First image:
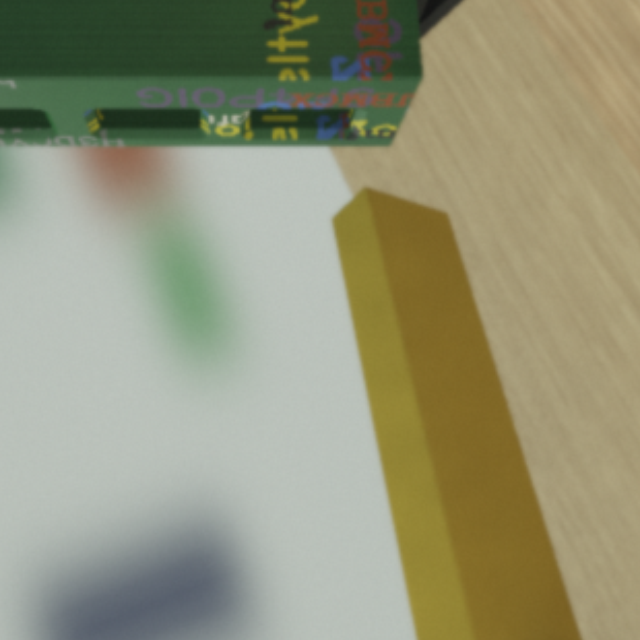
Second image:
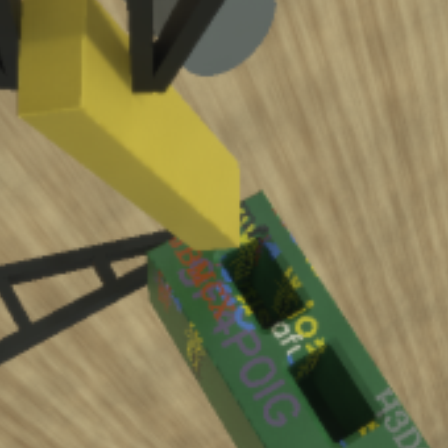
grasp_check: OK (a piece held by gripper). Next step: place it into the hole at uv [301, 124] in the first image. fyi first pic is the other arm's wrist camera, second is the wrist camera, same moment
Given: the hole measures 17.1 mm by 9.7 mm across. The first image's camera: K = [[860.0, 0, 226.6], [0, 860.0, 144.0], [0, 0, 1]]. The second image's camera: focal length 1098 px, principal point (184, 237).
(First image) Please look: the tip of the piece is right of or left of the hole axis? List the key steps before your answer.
Tip at (389, 215), hole at (301, 124)
Gap along the axis ≈ 16.6 mm
Pushed straight in, it lands at (382, 115)
Its miss has a component of 80.7 px right
Scale that way ≈ 6.27 px/mm
Offset = 80.7 / 6.27 = 12.9 mm
=> right
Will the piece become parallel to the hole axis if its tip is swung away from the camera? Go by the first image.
no
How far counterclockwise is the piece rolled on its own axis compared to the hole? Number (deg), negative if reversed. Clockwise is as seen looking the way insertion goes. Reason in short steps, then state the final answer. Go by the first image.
Across its tip, its midline runs from (371, 230) to (408, 198)
Matched to the hole, that would run from (385, 232) to (393, 197)
So it's rolled about 31° clockwise
=> -31
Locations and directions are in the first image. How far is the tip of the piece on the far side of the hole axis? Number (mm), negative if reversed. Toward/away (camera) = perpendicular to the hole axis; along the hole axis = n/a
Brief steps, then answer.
The first image: tip at (389, 215), hole at (301, 124)
The second image: tip at (216, 206), hole at (262, 280)
Let g be the gap along the axis, d the offset away from the first image's camera, and s the offset to the right in the first image
s ≈ 12.9 mm
In the first image it looks 14.2 mm out along the axis: 0.92 g + 0.4 d - 0.02 s = 14.2
In the second image it looks 10.8 mm out along the axis: 0.32 g + 0.77 d + 0.55 s = 10.8
Solving: g = 16.6 mm, d = -2.1 mm
=> -2.1
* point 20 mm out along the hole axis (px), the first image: (306, 243)
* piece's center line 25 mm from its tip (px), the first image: (428, 366)
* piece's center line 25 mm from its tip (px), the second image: (173, 165)
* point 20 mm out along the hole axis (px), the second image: (272, 245)
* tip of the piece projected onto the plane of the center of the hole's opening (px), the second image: (212, 237)
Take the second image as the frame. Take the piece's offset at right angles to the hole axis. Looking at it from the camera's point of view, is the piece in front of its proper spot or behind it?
behind
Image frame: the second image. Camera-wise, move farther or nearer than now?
Nearer
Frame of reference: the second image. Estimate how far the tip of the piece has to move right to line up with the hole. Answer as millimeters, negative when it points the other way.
+11.1
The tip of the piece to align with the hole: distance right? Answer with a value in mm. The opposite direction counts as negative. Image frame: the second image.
+11.1
